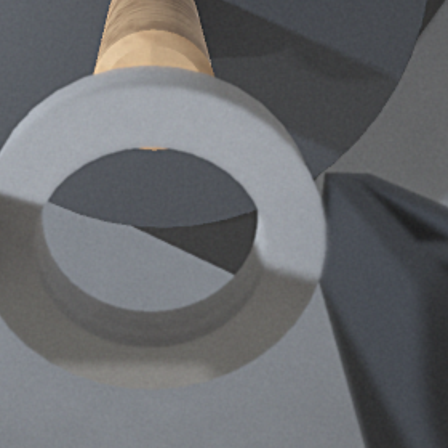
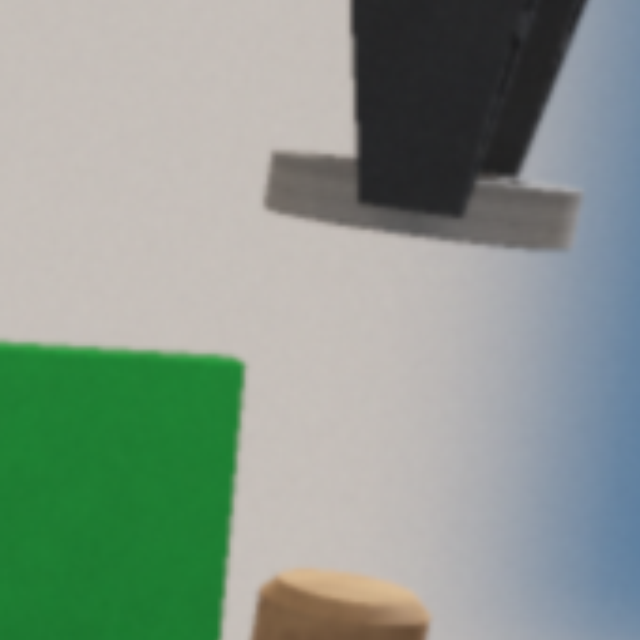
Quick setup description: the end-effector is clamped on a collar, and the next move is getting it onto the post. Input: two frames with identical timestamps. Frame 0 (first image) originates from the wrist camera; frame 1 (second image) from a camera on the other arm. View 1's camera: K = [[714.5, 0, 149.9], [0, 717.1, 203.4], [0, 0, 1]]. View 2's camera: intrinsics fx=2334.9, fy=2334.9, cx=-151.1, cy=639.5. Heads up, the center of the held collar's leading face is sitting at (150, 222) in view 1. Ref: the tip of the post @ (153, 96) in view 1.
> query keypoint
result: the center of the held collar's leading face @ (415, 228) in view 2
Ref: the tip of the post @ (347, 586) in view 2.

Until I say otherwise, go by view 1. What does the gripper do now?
It's lined up and straight, so slide it straight on.
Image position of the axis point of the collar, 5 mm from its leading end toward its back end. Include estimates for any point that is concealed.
(150, 249)
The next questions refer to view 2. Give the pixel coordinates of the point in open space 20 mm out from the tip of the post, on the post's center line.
(380, 401)
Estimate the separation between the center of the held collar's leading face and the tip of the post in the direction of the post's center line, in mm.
38
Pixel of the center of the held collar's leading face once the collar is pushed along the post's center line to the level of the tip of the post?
(351, 586)
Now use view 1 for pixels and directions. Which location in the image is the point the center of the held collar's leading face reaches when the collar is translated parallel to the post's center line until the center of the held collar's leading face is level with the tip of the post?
(150, 94)
